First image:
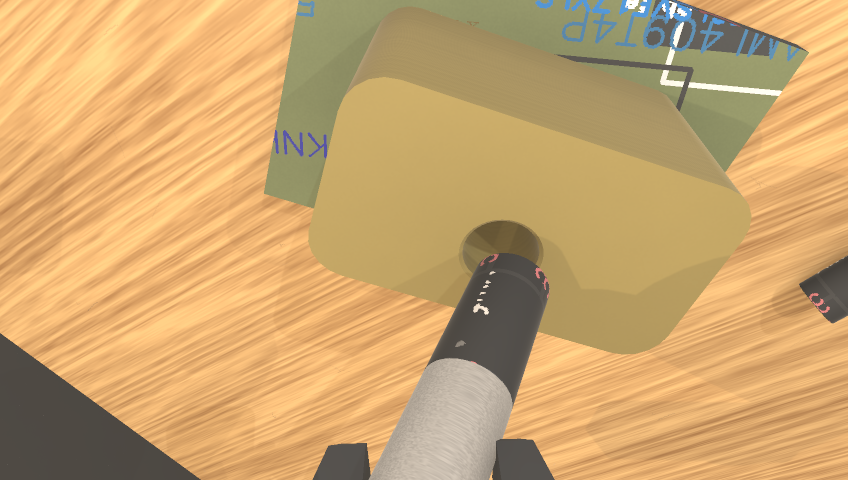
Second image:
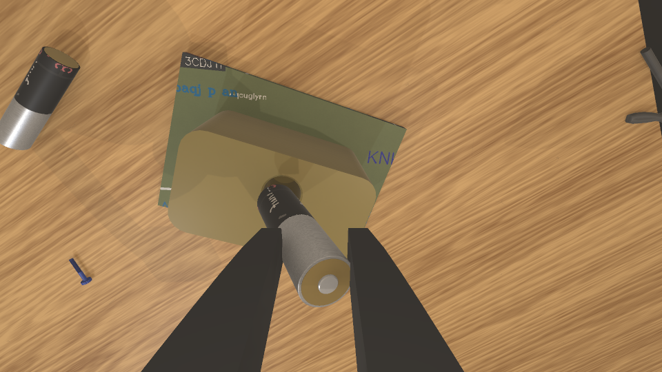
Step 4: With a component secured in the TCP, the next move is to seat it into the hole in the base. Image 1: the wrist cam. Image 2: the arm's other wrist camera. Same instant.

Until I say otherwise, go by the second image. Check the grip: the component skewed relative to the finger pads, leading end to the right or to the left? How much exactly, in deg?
Left, 22.1°

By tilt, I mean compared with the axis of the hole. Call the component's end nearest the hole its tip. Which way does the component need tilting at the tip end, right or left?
Right

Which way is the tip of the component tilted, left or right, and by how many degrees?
Left, 17.0 degrees

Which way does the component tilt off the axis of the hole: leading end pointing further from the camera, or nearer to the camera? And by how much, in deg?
Further, 4.1°

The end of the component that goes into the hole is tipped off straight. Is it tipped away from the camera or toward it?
away
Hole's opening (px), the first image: [500, 255]
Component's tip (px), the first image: [511, 283]
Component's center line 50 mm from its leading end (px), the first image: [439, 457]
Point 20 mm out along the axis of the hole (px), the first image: [504, 307]
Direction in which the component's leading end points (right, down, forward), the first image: [0.36, -0.55, 0.76]
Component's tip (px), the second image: [276, 202]
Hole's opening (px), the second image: [281, 194]
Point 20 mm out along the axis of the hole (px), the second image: [279, 211]
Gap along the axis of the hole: 10.5 mm
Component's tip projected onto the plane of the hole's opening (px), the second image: [277, 193]
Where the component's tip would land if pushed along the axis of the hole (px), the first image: [509, 257]

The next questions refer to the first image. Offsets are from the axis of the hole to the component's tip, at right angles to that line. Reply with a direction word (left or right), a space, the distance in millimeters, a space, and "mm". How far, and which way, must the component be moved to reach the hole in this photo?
left 2.0 mm

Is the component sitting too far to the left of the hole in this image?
No
